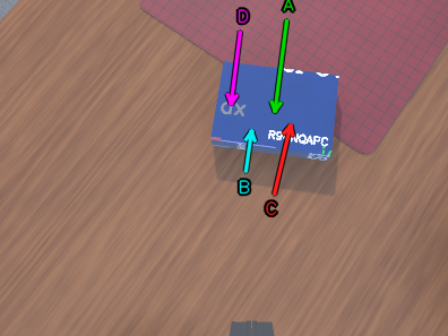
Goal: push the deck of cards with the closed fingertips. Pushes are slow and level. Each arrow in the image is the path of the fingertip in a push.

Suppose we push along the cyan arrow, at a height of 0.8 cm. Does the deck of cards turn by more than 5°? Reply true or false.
true
